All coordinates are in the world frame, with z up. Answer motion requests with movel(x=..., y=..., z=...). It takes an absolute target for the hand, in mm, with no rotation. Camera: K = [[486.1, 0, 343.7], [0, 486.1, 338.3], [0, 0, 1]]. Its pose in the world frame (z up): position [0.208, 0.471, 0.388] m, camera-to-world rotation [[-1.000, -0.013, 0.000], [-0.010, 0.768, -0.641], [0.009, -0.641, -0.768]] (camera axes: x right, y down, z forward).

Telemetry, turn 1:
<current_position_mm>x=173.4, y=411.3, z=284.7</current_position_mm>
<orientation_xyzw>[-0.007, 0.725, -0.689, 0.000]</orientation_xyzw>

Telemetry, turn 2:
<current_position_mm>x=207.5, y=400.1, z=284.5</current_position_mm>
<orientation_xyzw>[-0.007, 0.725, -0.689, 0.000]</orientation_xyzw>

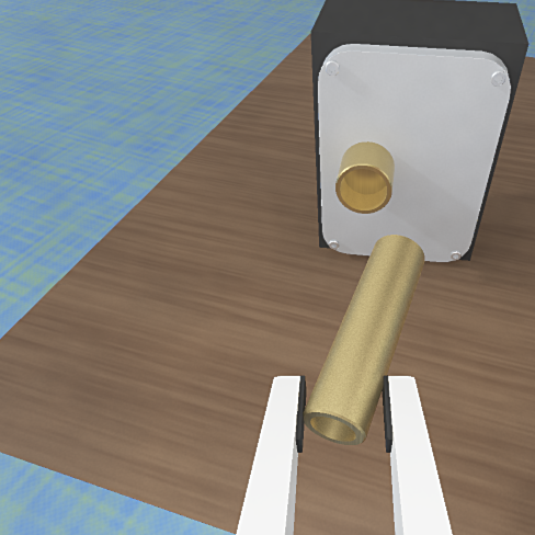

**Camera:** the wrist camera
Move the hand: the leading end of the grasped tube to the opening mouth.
movel(x=217.6, y=355.9, z=278.5)
